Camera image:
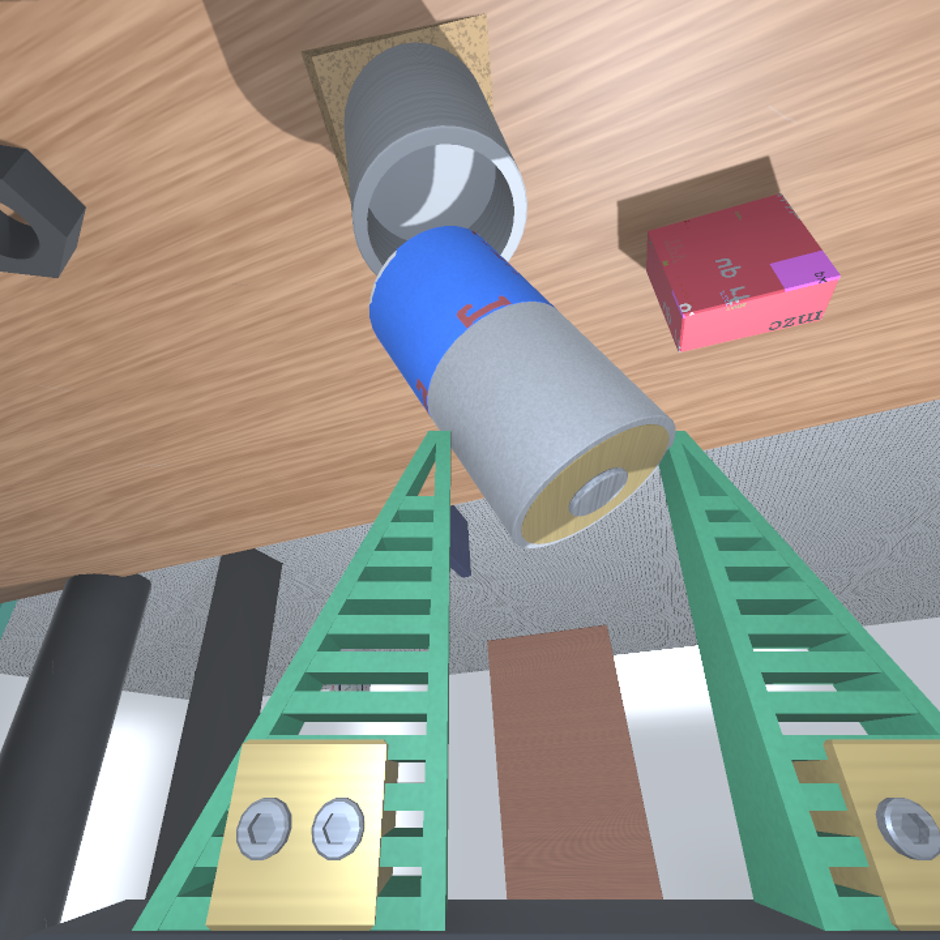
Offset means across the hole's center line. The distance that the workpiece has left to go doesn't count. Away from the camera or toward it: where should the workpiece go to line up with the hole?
Toward it
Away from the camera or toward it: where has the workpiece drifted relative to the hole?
Away from it
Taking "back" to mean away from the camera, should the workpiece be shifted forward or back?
forward
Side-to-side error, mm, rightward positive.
-5.6 mm
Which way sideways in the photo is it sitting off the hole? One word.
left
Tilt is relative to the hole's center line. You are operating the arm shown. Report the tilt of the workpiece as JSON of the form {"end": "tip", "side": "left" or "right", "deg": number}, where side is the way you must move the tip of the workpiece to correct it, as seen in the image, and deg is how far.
{"end": "tip", "side": "right", "deg": 19}
